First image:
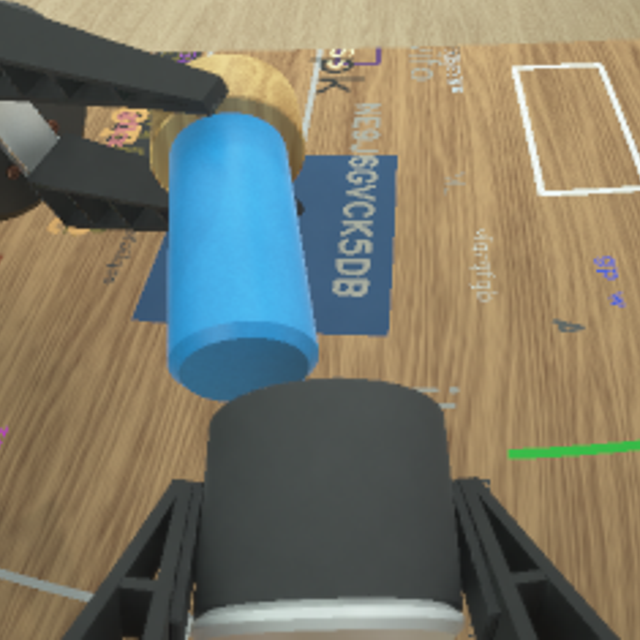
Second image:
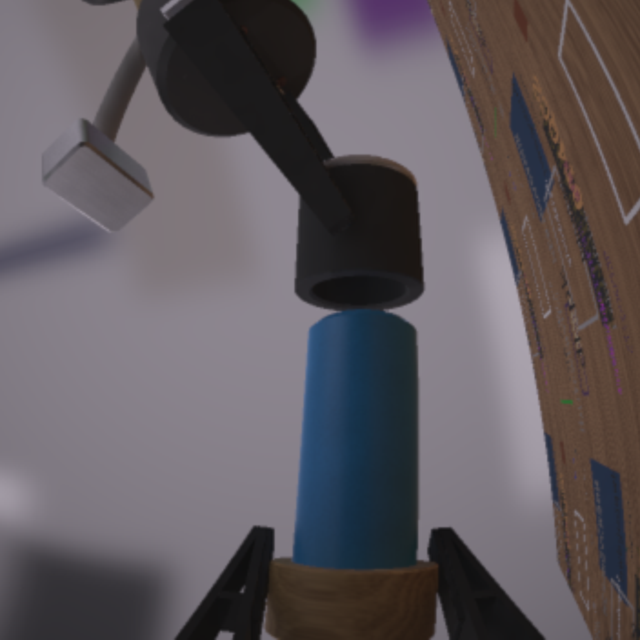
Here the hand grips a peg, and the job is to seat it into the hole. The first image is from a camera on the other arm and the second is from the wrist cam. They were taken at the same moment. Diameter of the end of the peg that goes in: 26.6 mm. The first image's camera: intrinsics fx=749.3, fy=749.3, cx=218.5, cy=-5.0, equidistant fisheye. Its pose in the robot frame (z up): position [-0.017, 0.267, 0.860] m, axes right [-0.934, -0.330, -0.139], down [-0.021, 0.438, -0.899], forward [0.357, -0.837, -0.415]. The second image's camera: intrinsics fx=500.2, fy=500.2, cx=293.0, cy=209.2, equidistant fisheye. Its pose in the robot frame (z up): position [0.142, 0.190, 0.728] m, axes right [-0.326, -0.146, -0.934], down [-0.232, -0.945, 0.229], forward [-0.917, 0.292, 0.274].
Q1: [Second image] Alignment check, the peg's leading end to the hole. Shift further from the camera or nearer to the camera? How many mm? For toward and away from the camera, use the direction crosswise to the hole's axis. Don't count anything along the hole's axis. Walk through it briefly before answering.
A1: The second image: tip at (362, 327), hole at (359, 293)
The first image: tip at (244, 372), hole at (326, 430)
Let g be the gap along the axis, d the offset away from the second image's camera, and s the offset to the right in the second image
s ≈ 0.9 mm
In the second image it looks 8.4 mm out along the axis: 0.95 g + 0.33 d = 8.4
In the first image it looks -14.0 mm across the axis (right is positive): 0.96 d + 0.26 s = -14.0
Solving: g = 14.0 mm, d = -14.8 mm
Answer: Further, 14.8 mm
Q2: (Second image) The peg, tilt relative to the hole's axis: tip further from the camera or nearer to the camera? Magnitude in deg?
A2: Further, 7°
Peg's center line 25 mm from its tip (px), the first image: (236, 264)
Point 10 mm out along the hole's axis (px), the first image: (325, 376)
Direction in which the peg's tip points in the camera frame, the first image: [0.04, 0.50, -0.86]
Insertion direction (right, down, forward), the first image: [-0.07, 0.53, -0.84]
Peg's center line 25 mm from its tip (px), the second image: (360, 428)
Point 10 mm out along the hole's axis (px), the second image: (359, 327)
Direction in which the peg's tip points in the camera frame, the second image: [0.07, -0.82, 0.57]
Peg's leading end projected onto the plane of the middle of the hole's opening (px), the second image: (362, 274)
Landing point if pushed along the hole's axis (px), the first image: (240, 443)
